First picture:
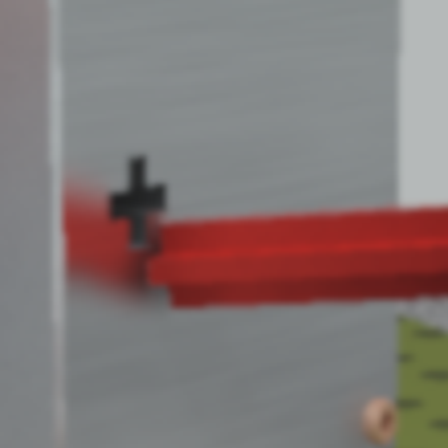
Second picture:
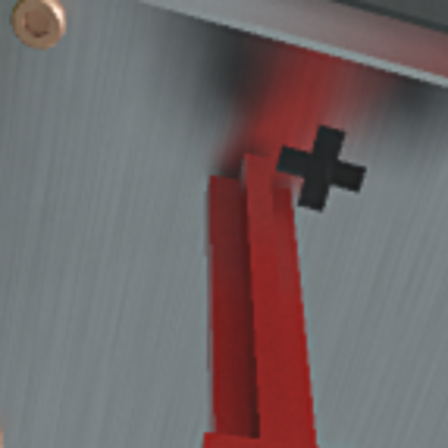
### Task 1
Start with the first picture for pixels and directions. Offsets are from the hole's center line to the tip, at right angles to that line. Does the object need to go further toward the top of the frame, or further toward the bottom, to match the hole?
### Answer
Further toward the top

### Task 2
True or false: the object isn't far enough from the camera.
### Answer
False

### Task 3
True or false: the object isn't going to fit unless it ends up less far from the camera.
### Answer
True

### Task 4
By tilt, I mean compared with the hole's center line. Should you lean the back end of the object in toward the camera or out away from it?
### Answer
toward

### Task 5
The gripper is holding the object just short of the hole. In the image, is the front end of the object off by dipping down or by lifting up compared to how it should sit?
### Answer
down

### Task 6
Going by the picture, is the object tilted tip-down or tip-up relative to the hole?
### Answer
tip-down
